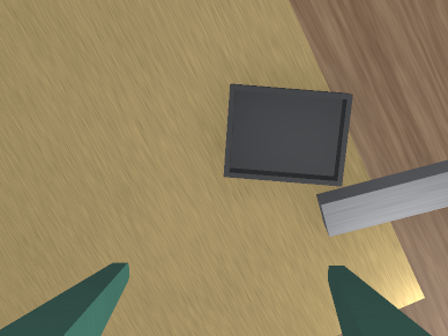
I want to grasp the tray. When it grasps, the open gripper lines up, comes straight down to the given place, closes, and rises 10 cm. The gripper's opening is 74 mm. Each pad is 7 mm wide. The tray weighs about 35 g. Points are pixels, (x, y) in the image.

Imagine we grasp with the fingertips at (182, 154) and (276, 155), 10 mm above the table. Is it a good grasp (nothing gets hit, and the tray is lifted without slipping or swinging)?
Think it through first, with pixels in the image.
Way in: clear.
The fingers overlap it by 8 mm from their tips.
Width at the pads: 4 mm
Once gripped, the pads press on it head-on.
Weight: about 35 g
Center of mass: (285, 134), 48 mm horizontally from the middle of where it's gripped
The pads can hold that.
Answer: Yes
